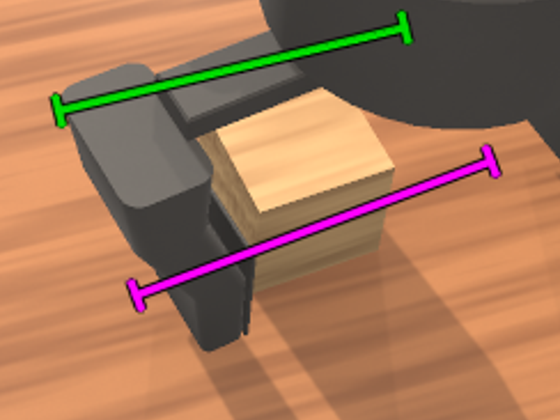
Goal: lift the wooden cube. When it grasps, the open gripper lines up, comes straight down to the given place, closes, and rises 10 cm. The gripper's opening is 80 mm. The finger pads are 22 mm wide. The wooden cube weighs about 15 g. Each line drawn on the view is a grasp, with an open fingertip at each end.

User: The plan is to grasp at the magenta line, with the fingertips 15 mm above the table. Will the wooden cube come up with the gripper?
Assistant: Yes
